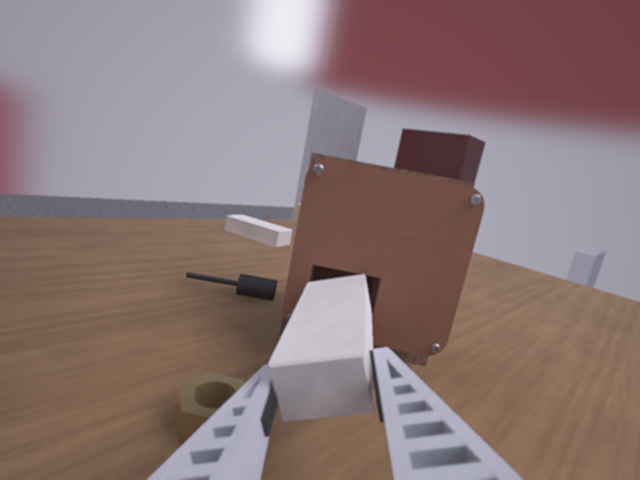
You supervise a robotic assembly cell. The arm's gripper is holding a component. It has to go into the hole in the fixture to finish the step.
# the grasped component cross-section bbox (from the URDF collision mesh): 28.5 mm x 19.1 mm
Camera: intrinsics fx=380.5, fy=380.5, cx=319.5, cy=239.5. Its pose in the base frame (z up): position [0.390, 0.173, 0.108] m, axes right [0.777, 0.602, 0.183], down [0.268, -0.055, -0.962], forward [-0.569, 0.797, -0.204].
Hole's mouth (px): (341, 295)
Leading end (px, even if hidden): (339, 296)
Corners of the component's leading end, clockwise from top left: (309, 283), (363, 275), (369, 309), (316, 316)
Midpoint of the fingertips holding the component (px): (326, 363)
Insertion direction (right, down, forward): [0.08, -0.19, 0.98]
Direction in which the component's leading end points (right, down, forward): [0.11, -0.19, 0.98]
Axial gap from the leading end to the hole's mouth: 2.7 mm
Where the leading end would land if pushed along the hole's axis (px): (339, 294)
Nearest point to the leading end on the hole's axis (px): (341, 296)

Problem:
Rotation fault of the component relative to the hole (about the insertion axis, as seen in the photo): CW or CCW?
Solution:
CCW

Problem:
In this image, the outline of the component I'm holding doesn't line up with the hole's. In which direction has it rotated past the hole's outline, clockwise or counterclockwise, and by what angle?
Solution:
Counterclockwise, 21.1°.

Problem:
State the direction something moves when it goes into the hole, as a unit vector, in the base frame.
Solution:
[-0.55, 0.84, 0.00]

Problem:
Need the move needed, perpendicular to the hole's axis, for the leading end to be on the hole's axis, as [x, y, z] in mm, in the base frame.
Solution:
[0.9, 0.6, -0.1]

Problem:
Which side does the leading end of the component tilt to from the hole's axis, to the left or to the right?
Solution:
Right

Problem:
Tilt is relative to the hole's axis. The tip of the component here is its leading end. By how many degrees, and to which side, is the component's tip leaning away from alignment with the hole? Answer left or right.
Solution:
2.2 degrees, right

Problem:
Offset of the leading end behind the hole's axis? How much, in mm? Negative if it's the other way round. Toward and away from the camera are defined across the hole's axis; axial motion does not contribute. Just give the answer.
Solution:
-0.2

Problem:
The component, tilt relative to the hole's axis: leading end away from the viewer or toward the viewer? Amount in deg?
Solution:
0.1° away

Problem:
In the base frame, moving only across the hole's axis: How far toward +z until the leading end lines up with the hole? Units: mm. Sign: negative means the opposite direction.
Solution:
-0.1

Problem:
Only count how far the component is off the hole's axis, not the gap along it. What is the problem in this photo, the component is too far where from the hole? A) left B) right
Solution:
A

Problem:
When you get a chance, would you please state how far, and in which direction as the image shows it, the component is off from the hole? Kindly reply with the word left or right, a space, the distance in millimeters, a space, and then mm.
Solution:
left 1.1 mm
